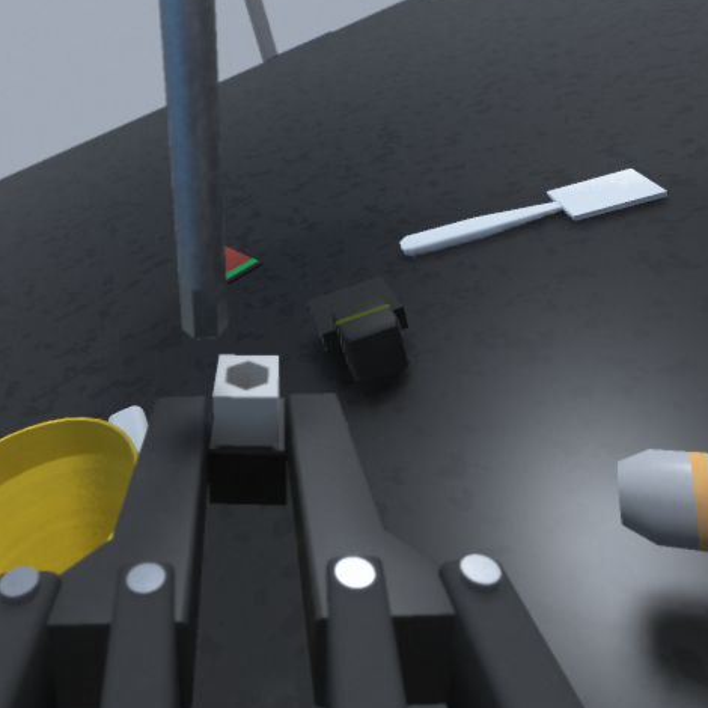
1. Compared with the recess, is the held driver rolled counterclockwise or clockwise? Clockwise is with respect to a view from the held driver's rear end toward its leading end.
Clockwise
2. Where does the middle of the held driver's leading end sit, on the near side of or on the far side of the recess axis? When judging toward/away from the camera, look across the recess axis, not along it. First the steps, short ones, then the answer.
Leading end at (205, 329), recess at (247, 375)
Gap along the axis ≈ 9.3 mm
Pushed straight in, it lands at (208, 373)
Its miss has a component of 4.0 px to the far side
Scale that way ≈ 3.26 px/mm
Offset = 4.0 / 3.26 = 1.2 mm
Final answer: Far side
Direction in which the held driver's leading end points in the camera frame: [0.02, 0.92, 0.39]
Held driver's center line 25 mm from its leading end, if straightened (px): (197, 198)
